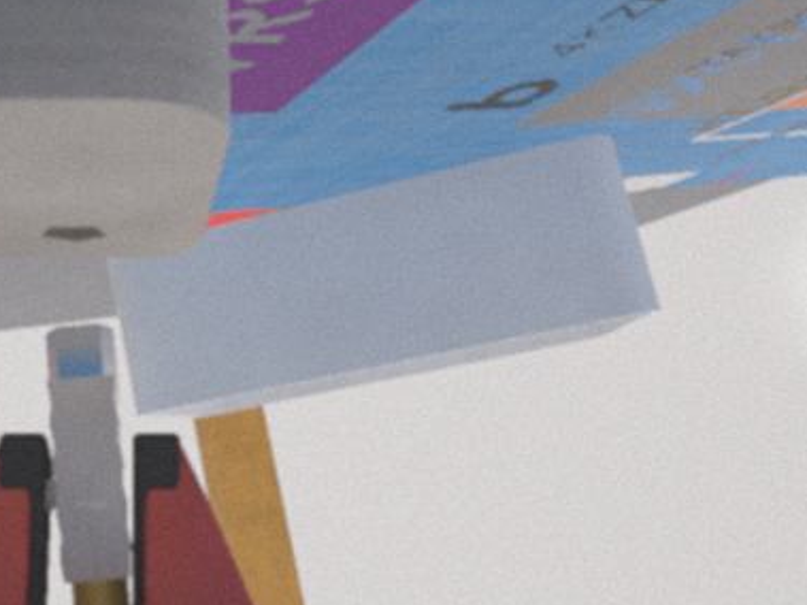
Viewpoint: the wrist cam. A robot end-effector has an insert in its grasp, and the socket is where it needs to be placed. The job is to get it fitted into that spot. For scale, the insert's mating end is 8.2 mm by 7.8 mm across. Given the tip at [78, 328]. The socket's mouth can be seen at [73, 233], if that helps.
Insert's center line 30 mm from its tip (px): [100, 594]
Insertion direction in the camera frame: [0.00, -0.98, 0.20]
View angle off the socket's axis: 77°
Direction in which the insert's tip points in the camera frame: [-0.09, -0.98, 0.19]
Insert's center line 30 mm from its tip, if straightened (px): [75, 595]
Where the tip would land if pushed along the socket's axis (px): [79, 229]
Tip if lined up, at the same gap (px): [72, 330]
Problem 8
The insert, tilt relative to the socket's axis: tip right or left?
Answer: Left
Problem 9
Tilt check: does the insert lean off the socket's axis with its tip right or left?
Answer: Left
